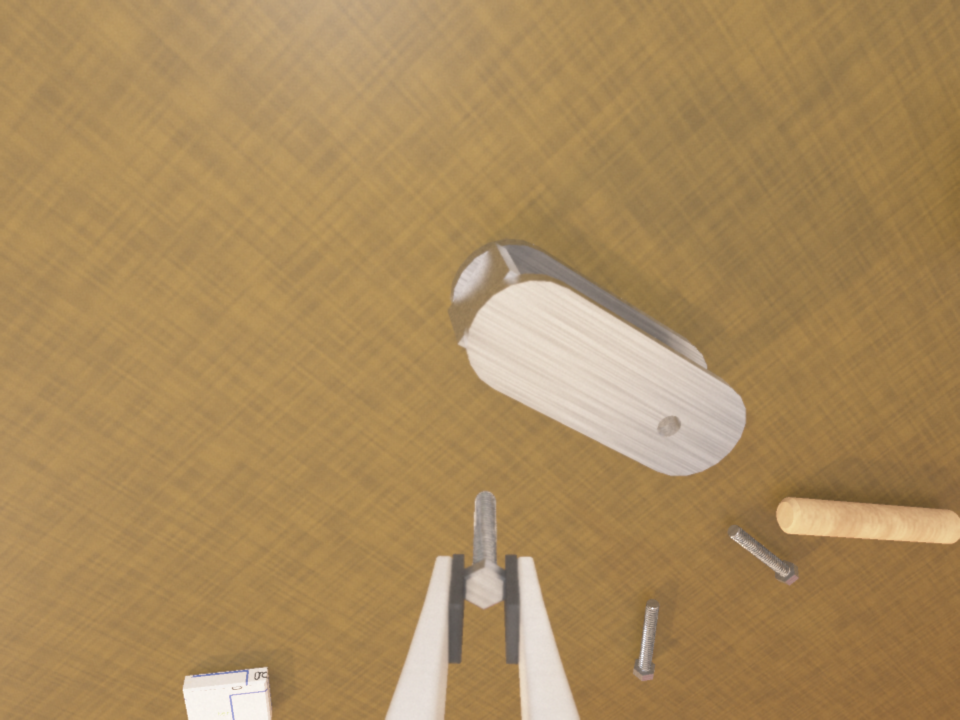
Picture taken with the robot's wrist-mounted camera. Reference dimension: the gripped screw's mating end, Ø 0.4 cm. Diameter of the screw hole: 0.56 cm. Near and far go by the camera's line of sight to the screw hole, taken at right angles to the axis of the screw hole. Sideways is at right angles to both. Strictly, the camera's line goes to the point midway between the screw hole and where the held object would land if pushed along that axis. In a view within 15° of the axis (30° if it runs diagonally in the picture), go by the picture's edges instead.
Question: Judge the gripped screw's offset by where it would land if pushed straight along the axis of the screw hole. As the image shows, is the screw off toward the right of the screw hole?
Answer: No
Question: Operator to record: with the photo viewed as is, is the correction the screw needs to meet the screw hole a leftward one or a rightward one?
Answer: Rightward
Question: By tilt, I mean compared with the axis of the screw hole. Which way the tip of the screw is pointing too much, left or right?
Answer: It points too much to the right.
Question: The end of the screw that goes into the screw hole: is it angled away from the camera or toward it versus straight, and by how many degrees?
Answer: Away from the camera, 18°
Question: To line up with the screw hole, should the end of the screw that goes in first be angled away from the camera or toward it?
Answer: toward
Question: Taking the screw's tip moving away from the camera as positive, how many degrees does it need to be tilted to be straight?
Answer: -18°
